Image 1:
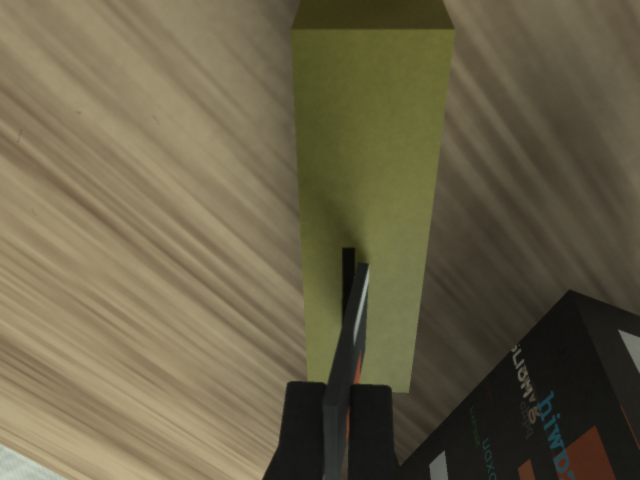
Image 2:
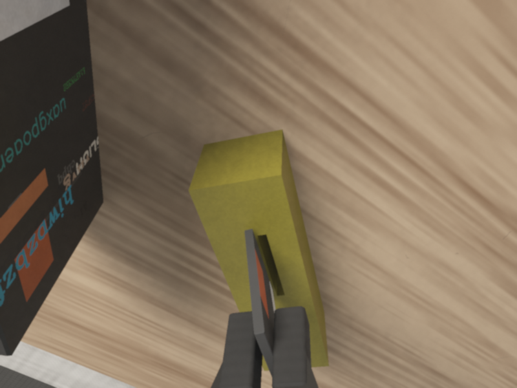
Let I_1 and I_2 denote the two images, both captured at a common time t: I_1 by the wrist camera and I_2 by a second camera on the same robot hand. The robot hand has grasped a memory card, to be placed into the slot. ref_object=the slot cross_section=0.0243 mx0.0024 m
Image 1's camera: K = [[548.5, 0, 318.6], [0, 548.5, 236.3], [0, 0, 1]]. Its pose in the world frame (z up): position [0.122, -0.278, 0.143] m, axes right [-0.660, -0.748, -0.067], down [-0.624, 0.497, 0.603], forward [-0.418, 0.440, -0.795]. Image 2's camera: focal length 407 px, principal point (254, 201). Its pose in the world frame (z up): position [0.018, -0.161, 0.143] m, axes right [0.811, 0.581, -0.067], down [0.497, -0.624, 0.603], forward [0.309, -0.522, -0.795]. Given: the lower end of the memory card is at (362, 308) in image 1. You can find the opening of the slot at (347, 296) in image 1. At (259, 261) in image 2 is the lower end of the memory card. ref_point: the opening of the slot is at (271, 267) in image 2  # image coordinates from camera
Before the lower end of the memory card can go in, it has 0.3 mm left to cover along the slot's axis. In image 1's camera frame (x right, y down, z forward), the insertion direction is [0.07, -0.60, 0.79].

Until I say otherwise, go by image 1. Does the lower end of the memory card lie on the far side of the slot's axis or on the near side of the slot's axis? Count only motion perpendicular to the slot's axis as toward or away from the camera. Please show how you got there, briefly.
Image 1: leading end at (362, 308), slot at (347, 296)
Image 2: leading end at (259, 261), slot at (271, 267)
Let g be the gap along the axis, d the offset away from image 1's camera, and s the offset to the right in image 1
s ≈ 2.9 mm
In image 1 it looks 2.3 mm out along the axis: 0.69 g + 0.73 d - 0.01 s = 2.3
In image 2 it looks -1.3 mm out along the axis: 0.72 g - 0.67 d + 0.17 s = -1.3
Solving: g = 0.3 mm, d = 2.9 mm
Answer: Far side
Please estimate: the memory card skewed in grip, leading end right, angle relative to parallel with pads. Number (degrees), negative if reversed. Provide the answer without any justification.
9
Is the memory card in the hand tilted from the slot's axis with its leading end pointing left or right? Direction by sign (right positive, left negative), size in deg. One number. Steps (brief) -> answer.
Leading end at (362, 308)
30 mm back along its center line: (332, 440)
If it were straight, that would be at (361, 444)
The difference has a component of 28.8 px left
At about 6.39 px/mm, that's 28.8 / 6.39 = 4.5 mm
Its rear end leans asin(4.5 / 30) = 9° that way, so its leading end points right
Answer: 9
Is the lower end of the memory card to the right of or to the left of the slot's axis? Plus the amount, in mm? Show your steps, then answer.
Leading end at (362, 308), slot at (347, 296)
Gap along the axis ≈ 0.3 mm
Pushed straight in, it lands at (362, 307)
Its miss has a component of 14.5 px right
Scale that way ≈ 5.05 px/mm
Offset = 14.5 / 5.05 = 2.9 mm
Answer: 2.9 mm right
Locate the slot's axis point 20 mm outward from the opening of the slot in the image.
(344, 377)
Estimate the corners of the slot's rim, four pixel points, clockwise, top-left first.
(342, 247), (355, 247), (352, 338), (341, 338)
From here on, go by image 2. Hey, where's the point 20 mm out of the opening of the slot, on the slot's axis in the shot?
(269, 328)
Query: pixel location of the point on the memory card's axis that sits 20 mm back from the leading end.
(266, 320)
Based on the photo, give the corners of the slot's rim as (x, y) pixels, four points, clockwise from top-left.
(257, 235), (266, 234), (284, 295), (276, 295)
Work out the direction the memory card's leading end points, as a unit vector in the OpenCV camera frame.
[-0.08, -0.57, 0.82]
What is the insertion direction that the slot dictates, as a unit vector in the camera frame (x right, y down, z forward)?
[0.07, -0.60, 0.79]
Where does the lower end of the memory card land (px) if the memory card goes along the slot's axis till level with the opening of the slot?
(259, 260)
